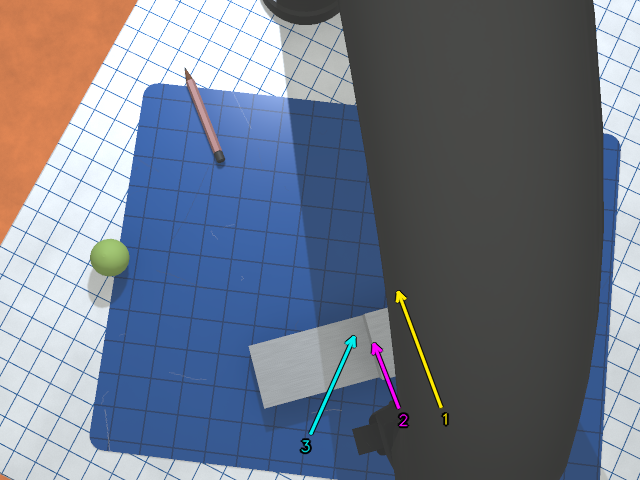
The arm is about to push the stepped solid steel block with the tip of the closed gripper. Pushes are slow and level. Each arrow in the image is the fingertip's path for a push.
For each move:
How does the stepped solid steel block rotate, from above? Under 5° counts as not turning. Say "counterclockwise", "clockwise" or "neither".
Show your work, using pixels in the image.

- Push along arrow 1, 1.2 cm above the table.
Center of mass: (374, 345)
Path: (440, 406) to (398, 292)
Looking along the push, its line passes 3.5 cm right of the center of mass.
Pushing on the right turns it counterclockwise.
Answer: counterclockwise
